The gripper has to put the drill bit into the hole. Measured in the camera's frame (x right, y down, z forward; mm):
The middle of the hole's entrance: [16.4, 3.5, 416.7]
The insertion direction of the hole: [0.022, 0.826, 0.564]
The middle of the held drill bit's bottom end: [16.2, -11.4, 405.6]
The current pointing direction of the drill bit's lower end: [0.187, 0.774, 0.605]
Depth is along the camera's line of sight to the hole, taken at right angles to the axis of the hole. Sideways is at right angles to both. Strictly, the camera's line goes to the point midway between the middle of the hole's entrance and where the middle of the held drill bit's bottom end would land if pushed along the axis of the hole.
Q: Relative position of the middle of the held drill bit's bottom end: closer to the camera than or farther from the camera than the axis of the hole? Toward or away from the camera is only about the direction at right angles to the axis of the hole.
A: closer
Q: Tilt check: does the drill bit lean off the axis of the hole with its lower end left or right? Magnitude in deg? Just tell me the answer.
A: right, 9.4 degrees
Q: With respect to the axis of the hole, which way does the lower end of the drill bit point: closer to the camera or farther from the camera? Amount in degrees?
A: farther, 4.0 degrees
